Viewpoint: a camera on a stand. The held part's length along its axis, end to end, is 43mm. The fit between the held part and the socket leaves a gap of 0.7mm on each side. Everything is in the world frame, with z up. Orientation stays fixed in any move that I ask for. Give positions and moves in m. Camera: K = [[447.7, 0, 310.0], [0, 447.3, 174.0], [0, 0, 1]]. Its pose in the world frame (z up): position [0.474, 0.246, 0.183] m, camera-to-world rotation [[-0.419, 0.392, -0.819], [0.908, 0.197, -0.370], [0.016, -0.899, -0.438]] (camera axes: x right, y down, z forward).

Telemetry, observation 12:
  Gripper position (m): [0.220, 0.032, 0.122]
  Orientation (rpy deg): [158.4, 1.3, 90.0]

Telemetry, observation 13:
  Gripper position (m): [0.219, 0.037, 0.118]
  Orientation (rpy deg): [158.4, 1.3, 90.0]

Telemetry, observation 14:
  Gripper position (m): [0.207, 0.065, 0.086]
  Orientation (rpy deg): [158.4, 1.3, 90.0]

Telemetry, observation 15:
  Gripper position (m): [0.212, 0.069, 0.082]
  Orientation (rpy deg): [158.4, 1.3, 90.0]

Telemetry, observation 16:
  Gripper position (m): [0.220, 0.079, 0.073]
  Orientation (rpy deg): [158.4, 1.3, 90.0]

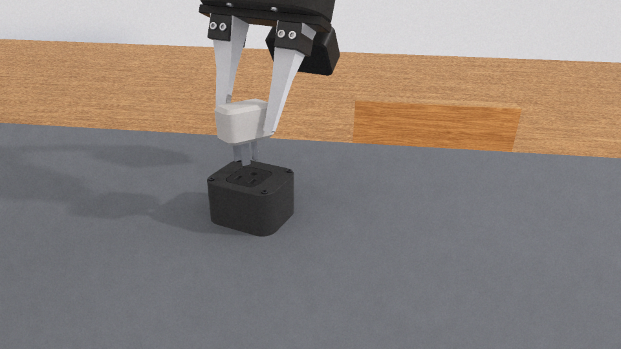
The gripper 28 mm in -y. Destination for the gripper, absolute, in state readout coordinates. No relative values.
[0.220, 0.051, 0.073]
